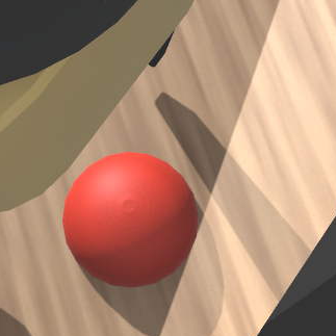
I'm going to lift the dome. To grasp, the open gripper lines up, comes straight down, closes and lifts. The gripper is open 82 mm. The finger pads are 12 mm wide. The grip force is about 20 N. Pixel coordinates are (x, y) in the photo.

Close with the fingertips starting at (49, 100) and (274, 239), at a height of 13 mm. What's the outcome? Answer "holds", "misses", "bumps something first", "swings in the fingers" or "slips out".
slips out
